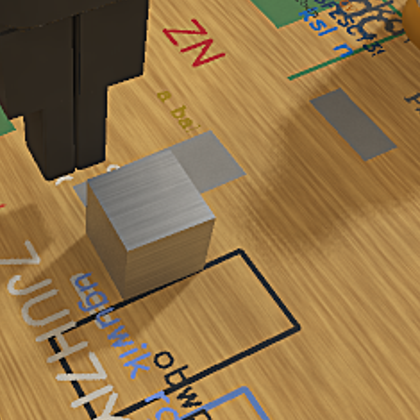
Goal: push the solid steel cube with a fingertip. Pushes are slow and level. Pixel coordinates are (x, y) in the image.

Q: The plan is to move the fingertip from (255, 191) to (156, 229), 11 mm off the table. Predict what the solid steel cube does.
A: It slides along with almost no turn.
